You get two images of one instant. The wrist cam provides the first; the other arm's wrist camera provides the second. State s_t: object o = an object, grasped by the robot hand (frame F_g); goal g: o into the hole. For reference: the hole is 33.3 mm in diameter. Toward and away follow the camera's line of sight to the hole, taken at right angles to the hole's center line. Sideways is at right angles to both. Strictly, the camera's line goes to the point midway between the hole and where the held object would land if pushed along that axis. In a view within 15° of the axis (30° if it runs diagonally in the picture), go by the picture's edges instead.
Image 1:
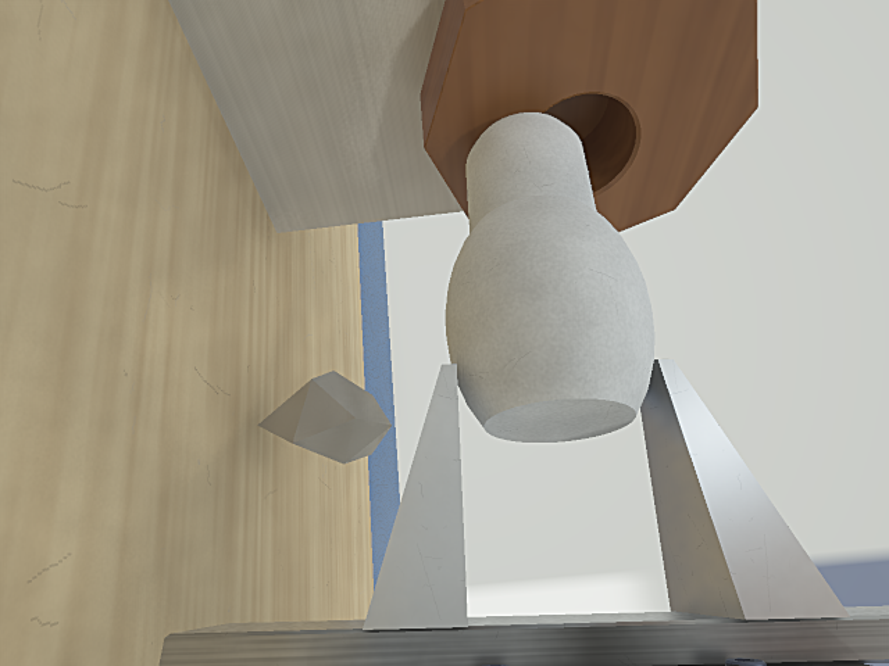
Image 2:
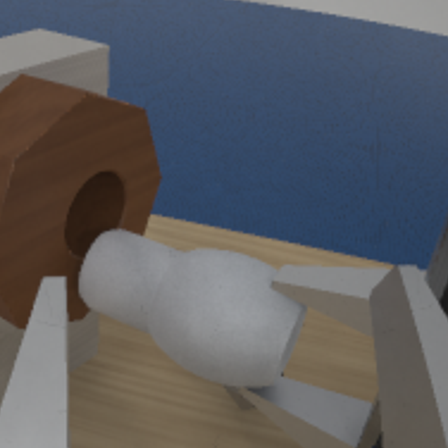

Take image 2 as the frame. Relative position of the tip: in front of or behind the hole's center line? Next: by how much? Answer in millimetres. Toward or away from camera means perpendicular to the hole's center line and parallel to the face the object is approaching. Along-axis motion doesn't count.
6.5 mm behind
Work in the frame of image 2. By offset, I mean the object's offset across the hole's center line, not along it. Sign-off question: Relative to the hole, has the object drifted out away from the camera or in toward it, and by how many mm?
Out away from the camera, 6.5 mm
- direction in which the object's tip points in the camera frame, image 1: [-0.02, -0.89, 0.46]
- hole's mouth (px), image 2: (98, 215)
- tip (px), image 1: (522, 154)
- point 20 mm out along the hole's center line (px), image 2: (141, 234)
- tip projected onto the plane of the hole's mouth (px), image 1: (519, 144)
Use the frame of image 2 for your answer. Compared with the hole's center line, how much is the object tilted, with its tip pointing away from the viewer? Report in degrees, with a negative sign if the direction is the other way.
-11
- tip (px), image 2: (97, 265)
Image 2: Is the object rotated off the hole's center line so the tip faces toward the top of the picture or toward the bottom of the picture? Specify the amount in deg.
4 degrees down
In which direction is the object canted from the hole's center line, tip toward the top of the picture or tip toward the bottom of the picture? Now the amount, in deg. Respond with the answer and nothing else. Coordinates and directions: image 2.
4 degrees down
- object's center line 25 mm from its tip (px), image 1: (531, 226)
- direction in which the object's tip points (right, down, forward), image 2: [-0.85, -0.33, 0.42]
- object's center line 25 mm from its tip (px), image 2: (158, 289)
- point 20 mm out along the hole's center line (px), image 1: (595, 195)
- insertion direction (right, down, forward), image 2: [-0.73, -0.35, 0.58]
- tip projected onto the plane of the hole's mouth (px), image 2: (87, 260)
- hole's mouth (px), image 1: (577, 153)
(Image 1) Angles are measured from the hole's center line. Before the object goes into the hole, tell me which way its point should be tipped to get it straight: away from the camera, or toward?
Away
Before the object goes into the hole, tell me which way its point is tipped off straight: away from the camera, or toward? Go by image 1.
Toward
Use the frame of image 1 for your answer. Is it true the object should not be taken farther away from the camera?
No
